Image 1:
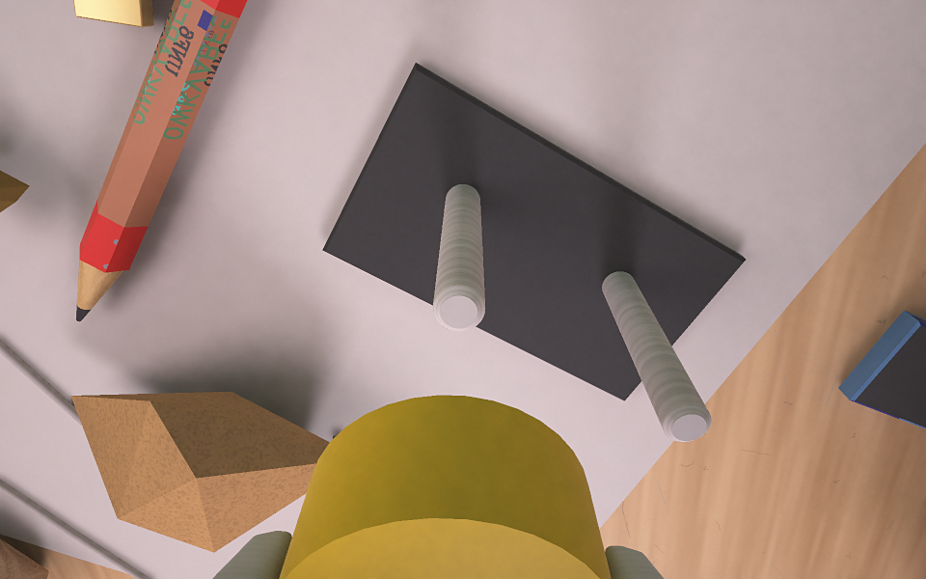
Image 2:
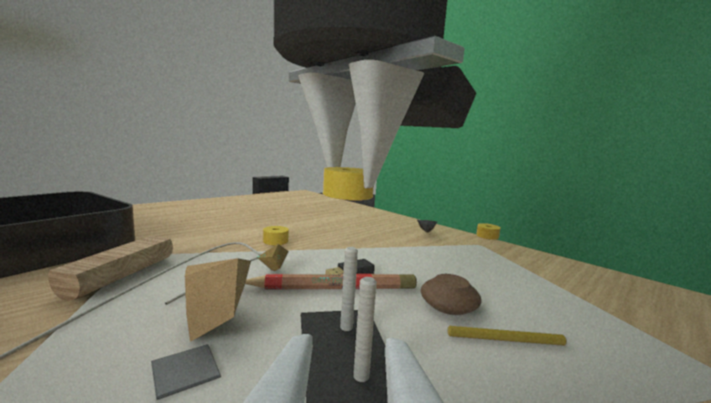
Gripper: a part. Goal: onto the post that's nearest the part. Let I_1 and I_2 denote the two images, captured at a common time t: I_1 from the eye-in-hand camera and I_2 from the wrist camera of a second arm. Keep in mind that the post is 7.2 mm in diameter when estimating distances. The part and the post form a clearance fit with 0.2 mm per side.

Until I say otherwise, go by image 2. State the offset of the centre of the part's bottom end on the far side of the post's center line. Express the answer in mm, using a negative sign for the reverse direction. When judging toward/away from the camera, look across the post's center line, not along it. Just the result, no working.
-2.6

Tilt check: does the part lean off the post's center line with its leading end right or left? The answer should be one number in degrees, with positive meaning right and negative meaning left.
0
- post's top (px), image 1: x=458, y=312
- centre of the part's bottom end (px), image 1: x=449, y=506
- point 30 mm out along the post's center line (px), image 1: x=453, y=471
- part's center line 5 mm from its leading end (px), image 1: x=447, y=550
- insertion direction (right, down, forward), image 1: [0.02, -0.45, 0.89]
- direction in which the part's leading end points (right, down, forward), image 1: [0.01, -0.45, 0.89]
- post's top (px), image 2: x=351, y=248
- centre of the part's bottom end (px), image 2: x=348, y=195
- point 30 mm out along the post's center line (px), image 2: x=354, y=194
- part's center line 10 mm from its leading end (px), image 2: x=349, y=176
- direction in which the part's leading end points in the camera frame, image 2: [-0.06, 0.98, 0.20]
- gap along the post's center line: 29.9 mm
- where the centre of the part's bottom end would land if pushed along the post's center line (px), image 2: x=344, y=249
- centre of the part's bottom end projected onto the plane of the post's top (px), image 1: x=456, y=340
